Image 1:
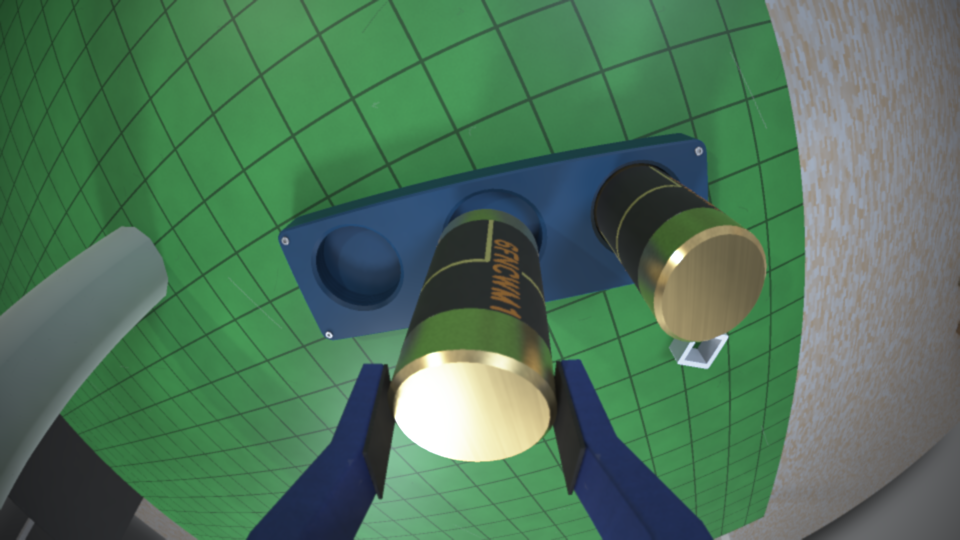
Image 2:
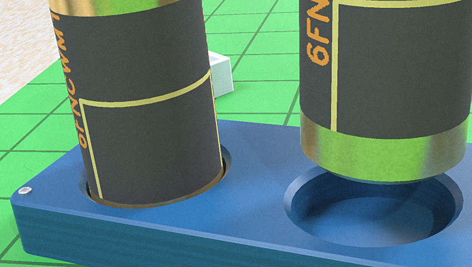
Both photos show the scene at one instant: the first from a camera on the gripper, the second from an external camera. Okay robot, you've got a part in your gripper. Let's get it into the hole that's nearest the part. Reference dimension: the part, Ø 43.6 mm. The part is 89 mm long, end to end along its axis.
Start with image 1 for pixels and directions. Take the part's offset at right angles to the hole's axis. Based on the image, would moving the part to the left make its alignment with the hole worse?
Yes
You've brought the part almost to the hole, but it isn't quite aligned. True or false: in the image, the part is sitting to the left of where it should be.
True
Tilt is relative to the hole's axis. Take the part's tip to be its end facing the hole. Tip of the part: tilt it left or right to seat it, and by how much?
Left by 3°
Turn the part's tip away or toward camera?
away
